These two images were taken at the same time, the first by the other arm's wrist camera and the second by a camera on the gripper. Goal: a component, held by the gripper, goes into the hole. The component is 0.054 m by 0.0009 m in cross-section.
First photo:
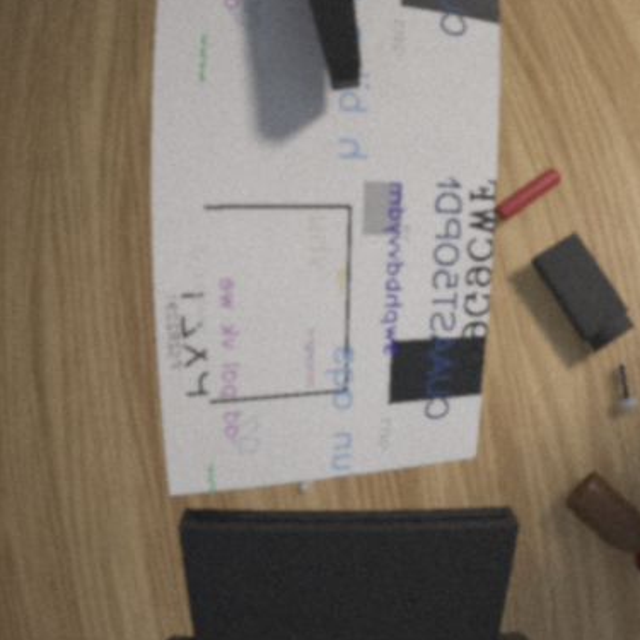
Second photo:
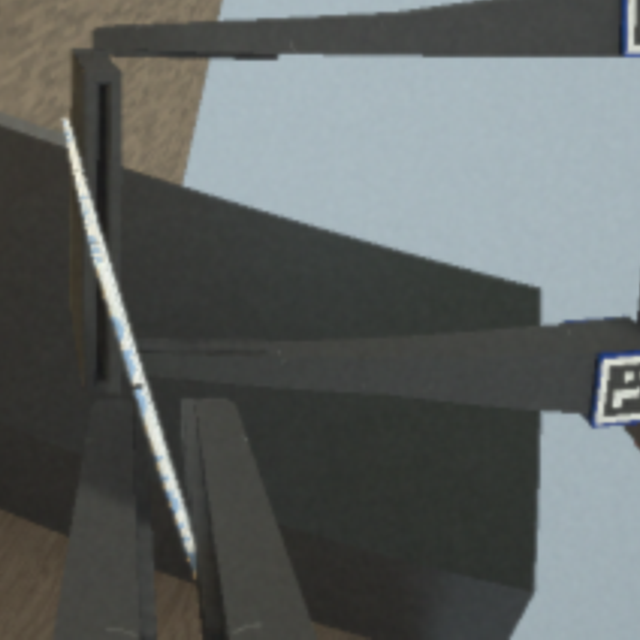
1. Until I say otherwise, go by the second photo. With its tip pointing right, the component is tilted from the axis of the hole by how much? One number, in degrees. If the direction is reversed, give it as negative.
0
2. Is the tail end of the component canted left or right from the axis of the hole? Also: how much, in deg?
0°
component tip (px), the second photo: (109, 270)
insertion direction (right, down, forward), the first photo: [-0.02, 0.96, 0.29]
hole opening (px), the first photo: (350, 518)
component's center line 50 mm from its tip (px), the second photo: (140, 383)
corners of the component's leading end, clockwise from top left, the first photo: (178, 492), (466, 457), (468, 458), (178, 495)
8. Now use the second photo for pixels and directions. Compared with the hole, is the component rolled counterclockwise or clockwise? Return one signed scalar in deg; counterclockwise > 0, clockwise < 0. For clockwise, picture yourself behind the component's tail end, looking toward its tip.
16
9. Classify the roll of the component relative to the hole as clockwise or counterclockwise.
counterclockwise
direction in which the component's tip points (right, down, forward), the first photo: [-0.02, 0.96, 0.29]
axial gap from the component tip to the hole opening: 0.008 m
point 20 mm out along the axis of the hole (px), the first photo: (353, 411)
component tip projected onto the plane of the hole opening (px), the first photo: (332, 520)
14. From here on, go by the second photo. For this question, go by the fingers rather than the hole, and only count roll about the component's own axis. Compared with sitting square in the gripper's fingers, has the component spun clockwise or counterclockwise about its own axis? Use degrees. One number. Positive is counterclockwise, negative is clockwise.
16
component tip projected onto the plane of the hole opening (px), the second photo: (105, 257)
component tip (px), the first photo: (332, 476)
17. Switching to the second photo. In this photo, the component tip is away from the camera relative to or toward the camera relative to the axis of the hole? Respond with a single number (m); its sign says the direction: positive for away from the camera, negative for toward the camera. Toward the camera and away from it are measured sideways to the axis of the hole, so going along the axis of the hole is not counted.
0.003
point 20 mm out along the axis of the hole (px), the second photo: (111, 271)
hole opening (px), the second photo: (102, 239)
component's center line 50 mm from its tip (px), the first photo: (338, 164)
